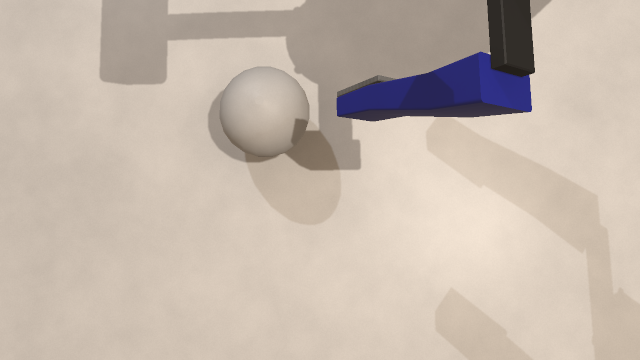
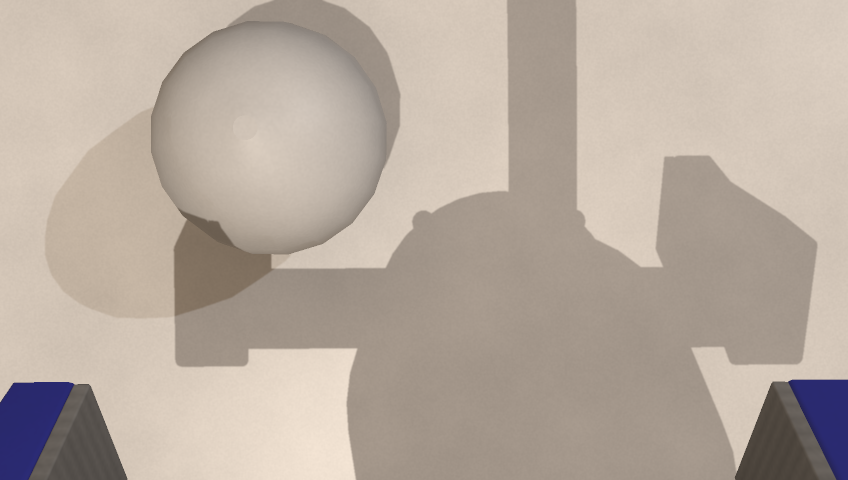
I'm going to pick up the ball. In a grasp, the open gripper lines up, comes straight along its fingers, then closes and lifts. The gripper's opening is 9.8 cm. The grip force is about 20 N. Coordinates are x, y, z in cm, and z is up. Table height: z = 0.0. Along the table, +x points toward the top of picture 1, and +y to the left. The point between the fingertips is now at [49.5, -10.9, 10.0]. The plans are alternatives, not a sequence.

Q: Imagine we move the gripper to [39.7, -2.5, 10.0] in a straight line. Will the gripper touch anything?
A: No

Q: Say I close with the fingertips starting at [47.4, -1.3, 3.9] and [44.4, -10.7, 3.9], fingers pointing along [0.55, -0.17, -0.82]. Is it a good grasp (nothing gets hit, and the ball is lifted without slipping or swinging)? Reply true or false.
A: true

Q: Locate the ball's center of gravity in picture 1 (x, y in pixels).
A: [264, 112]
